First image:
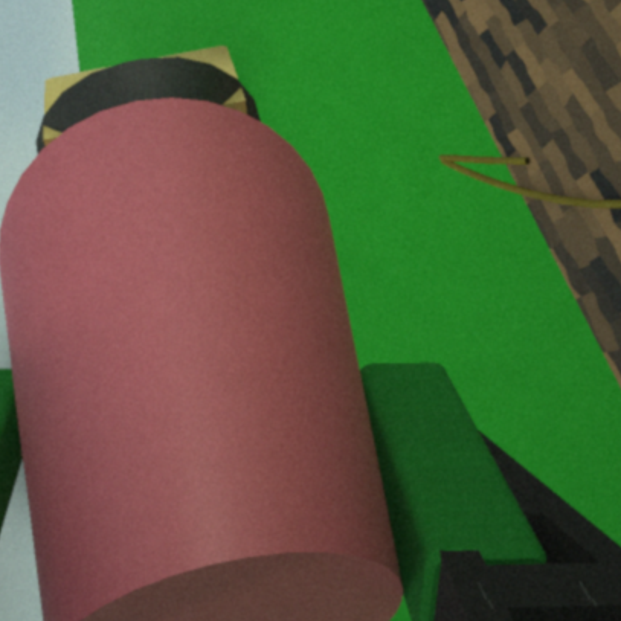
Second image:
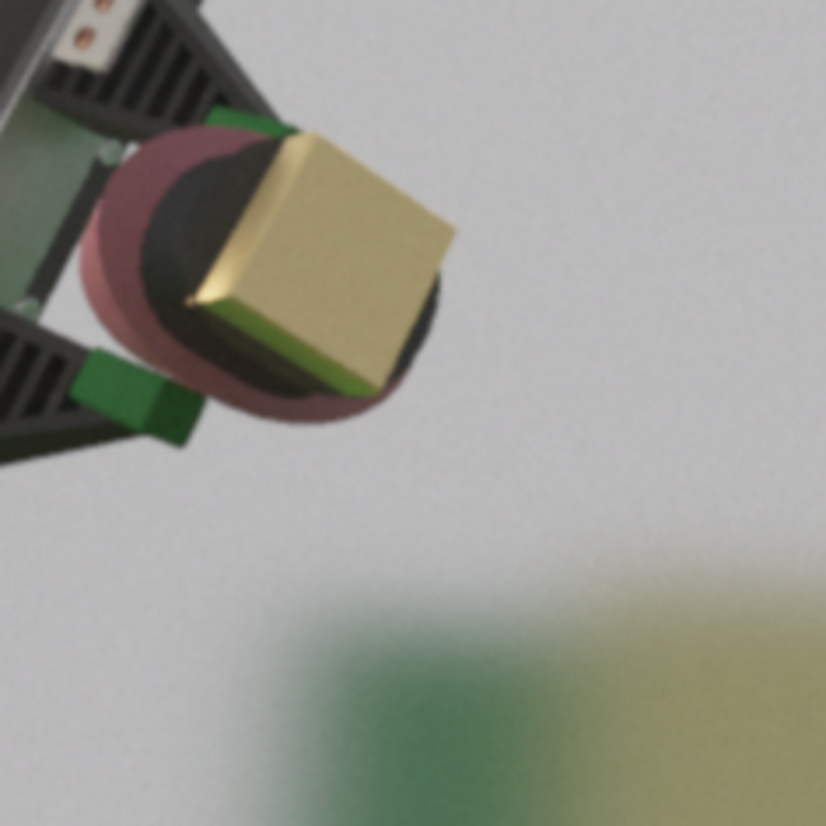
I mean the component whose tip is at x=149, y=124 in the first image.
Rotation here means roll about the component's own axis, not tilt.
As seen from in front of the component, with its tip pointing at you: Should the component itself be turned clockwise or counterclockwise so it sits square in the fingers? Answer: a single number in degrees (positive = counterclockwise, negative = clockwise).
6
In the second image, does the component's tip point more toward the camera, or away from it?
Toward
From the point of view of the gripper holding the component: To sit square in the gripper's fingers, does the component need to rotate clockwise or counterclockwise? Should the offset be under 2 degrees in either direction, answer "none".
Clockwise
